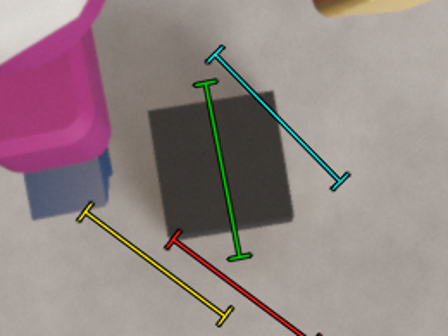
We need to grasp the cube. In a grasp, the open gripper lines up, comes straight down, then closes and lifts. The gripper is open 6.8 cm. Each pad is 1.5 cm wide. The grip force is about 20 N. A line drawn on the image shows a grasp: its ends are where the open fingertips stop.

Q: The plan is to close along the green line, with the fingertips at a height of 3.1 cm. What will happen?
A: It's held firmly, and lifts cleanly.
